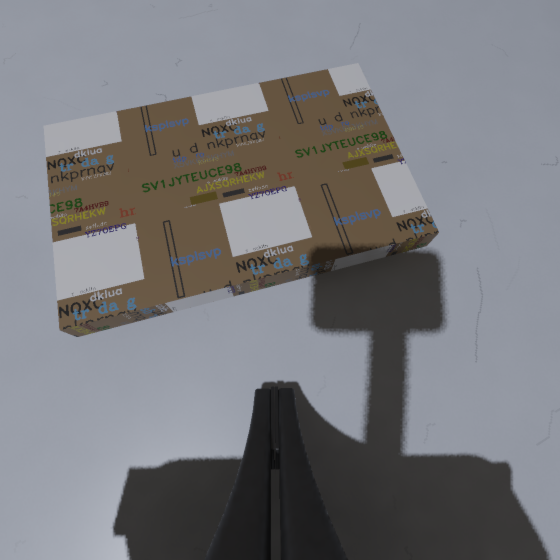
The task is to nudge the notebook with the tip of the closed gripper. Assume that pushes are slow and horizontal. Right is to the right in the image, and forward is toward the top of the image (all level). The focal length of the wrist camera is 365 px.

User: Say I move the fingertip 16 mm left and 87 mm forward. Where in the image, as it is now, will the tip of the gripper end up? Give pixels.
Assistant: (239, 193)

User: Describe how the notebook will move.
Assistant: It slides along with almost no turn.

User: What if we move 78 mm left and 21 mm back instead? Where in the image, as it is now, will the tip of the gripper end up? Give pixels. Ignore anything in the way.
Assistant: (49, 458)
